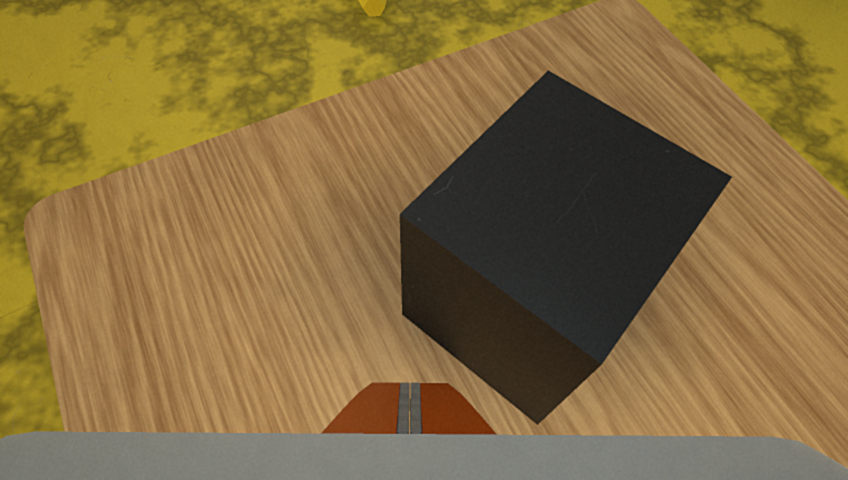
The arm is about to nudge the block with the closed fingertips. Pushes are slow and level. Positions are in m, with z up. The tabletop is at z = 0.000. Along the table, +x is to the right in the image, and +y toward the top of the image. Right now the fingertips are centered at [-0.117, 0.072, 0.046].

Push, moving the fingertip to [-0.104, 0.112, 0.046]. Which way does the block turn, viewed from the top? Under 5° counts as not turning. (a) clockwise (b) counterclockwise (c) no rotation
a

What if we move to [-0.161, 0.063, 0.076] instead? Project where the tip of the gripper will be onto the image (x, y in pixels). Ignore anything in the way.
[171, 418]
